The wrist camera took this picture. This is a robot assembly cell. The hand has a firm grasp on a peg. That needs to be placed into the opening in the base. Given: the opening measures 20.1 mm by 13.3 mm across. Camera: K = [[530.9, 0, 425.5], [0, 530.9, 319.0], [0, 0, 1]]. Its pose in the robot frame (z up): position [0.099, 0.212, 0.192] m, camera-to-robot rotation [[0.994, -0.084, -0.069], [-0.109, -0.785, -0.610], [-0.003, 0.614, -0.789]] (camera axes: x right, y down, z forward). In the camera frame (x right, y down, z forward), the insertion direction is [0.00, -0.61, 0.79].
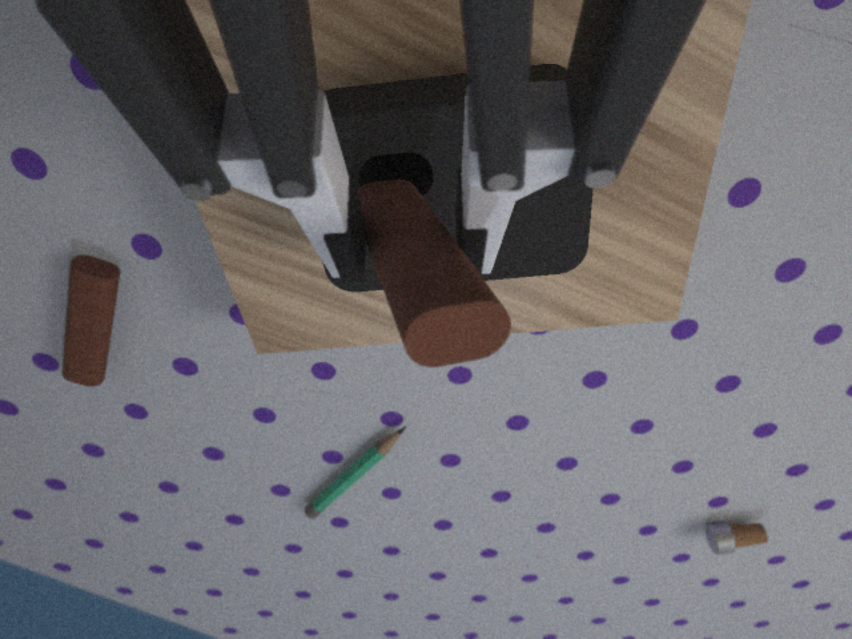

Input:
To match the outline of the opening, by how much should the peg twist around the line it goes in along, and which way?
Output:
Anticlockwise, 4°.

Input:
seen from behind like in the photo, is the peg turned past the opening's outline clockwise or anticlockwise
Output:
clockwise

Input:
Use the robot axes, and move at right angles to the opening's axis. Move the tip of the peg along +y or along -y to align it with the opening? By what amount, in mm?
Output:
+y, 5.3 mm

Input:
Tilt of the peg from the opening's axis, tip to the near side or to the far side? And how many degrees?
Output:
Far side, 9°

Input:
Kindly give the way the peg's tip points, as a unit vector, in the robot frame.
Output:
[-0.25, -0.09, -0.96]

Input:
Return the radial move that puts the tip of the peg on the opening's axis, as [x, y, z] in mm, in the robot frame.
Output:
[3.4, 5.3, 0.0]

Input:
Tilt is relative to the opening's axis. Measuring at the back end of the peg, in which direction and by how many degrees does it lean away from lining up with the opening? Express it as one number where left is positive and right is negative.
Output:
-12°

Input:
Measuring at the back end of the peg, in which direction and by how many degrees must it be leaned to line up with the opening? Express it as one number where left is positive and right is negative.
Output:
+12°

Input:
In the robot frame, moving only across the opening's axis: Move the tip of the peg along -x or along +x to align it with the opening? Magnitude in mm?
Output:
+x, 3.4 mm

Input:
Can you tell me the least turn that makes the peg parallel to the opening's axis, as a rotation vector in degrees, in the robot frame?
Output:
[5, -14, 0]

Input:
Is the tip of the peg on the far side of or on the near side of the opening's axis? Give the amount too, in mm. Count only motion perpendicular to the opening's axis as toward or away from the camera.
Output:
Far side, 6.0 mm

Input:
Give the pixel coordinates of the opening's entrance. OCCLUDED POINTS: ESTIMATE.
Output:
(396, 178)

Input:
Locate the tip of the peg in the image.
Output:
(386, 201)

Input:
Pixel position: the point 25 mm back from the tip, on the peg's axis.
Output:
(404, 235)

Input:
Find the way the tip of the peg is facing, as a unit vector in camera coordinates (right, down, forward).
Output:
[-0.23, -0.50, 0.83]

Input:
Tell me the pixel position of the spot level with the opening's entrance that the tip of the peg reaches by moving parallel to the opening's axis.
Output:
(386, 197)
